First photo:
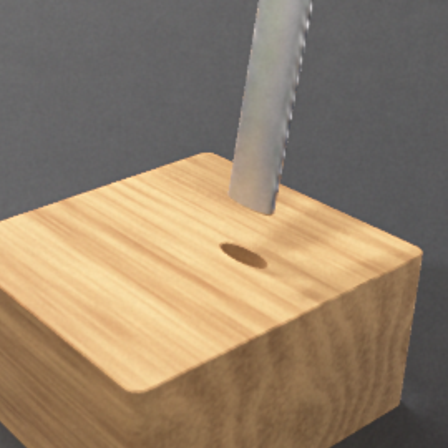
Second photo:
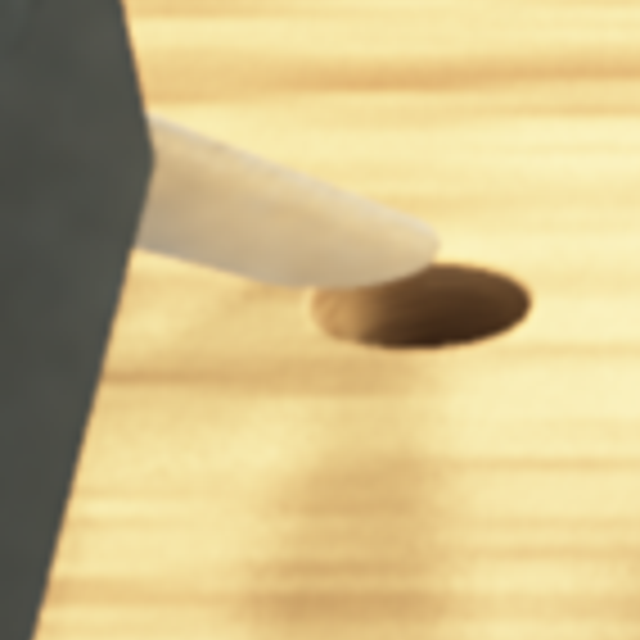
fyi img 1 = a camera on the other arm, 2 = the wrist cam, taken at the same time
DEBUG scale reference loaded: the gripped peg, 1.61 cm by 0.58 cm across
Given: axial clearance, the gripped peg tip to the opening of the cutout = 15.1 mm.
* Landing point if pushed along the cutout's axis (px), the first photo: [248, 257]

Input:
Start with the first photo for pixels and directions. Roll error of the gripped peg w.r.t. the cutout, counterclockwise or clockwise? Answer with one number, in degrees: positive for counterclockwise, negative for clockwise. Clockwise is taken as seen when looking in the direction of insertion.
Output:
0
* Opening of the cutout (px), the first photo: [243, 254]

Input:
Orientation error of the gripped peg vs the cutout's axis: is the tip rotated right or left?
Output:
Left
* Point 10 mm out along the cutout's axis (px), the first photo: [245, 221]

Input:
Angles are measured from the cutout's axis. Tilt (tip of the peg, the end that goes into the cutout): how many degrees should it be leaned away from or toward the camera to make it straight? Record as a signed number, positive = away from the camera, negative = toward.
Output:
6°
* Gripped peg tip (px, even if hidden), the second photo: [329, 247]
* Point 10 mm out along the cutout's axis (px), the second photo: [377, 268]
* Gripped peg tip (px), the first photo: [250, 206]
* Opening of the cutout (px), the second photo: [418, 304]

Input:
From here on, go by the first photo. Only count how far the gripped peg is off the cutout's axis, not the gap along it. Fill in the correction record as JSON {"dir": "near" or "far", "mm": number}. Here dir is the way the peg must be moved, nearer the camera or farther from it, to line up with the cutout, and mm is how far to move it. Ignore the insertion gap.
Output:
{"dir": "far", "mm": 1.3}
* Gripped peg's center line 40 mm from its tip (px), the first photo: [277, 48]
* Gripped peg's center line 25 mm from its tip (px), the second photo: [180, 199]

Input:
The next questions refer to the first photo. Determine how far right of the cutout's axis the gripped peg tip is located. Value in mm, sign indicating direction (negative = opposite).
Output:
1.1
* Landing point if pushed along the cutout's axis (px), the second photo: [395, 303]
